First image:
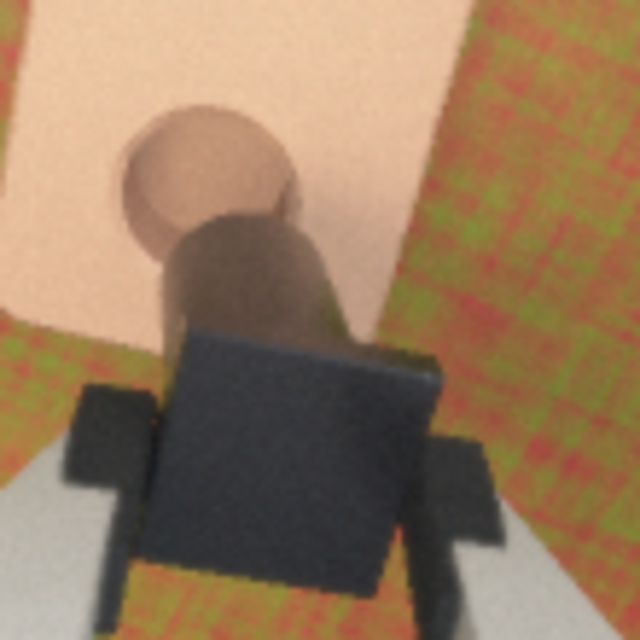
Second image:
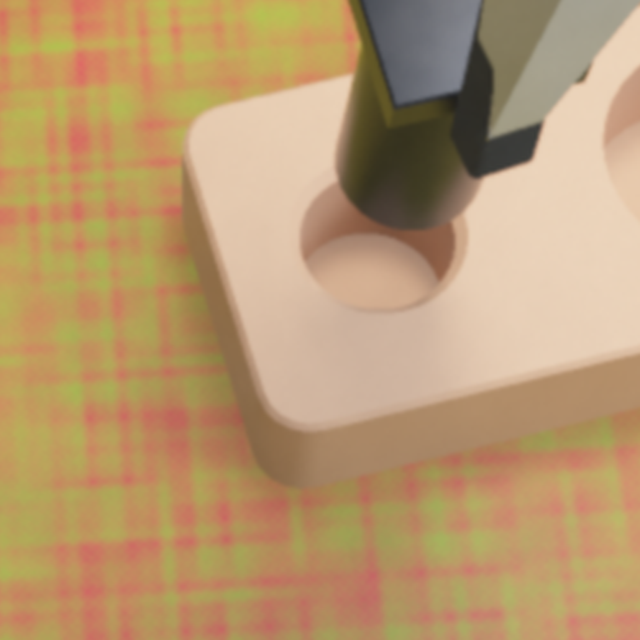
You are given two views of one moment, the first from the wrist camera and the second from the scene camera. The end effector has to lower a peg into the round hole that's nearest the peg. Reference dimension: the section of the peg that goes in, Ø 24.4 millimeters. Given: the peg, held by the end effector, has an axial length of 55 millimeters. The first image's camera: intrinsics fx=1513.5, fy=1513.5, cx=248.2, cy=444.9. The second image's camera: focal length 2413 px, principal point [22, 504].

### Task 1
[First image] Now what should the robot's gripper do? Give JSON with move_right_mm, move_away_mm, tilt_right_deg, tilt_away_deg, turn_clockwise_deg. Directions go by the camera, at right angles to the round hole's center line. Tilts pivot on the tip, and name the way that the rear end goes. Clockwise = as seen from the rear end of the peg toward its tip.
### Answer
{"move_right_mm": -7.7, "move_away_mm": -1.3, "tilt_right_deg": -6, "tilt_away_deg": 0, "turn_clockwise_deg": 0}
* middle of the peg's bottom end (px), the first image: [244, 294]
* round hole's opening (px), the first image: [204, 201]
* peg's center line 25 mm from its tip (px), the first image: [260, 363]
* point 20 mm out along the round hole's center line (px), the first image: [198, 238]
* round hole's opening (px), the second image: [378, 234]
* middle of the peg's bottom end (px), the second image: [409, 161]
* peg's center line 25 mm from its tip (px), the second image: [432, 91]
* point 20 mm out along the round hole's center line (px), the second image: [388, 177]
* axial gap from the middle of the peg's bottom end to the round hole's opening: 38.3 mm
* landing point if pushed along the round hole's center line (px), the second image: [388, 272]
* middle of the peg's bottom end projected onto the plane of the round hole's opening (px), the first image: [250, 215]
